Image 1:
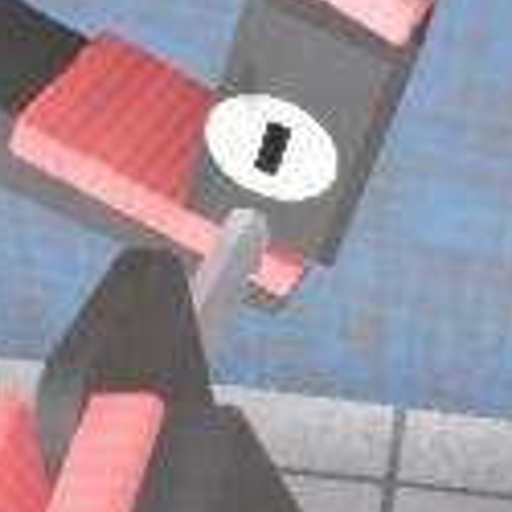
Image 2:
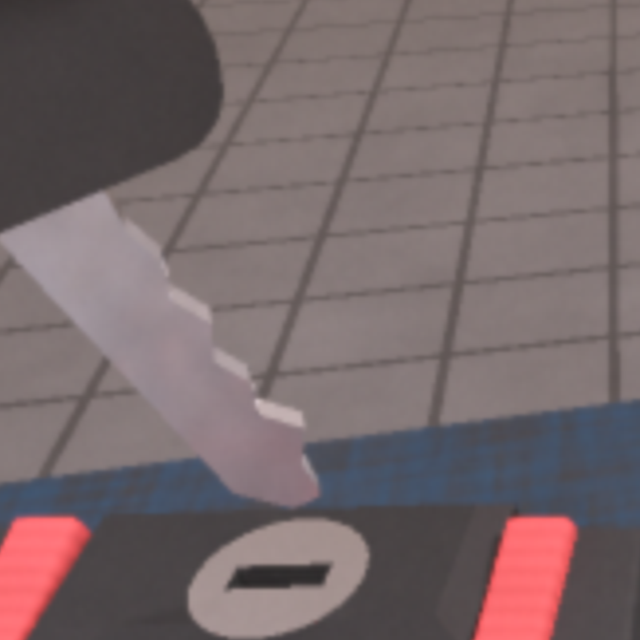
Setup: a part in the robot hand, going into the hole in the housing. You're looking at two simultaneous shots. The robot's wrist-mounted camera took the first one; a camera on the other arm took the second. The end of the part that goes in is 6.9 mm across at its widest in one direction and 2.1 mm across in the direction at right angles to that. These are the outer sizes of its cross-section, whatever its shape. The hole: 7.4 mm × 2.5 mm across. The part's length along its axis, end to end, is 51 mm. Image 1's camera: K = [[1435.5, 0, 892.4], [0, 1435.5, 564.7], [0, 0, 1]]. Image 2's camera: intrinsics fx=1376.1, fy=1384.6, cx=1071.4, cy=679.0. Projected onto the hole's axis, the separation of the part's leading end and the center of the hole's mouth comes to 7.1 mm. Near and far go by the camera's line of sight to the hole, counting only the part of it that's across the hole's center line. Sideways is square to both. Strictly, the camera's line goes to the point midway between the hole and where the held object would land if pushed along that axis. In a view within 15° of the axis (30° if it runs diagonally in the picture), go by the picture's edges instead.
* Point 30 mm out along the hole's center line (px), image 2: (60, 216)
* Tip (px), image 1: (257, 225)
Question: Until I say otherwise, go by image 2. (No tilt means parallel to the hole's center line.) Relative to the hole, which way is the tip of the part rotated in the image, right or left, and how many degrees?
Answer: Right, 10 degrees
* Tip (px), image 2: (305, 493)
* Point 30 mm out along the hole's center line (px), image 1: (195, 345)
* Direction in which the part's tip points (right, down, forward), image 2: [0.18, 0.60, 0.78]
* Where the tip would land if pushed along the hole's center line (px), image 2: (344, 563)
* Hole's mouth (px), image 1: (272, 148)
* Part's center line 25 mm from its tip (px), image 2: (44, 194)
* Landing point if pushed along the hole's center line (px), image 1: (273, 184)
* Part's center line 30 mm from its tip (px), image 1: (168, 387)
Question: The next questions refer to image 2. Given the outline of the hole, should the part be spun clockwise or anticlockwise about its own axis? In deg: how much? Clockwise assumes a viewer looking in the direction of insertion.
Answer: Clockwise, 24°
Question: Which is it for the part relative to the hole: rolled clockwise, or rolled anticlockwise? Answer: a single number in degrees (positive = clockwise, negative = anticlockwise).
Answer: -24
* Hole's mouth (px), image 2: (279, 576)
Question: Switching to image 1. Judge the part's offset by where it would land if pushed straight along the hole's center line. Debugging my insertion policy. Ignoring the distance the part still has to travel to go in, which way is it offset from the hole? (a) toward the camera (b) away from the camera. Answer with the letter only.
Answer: b
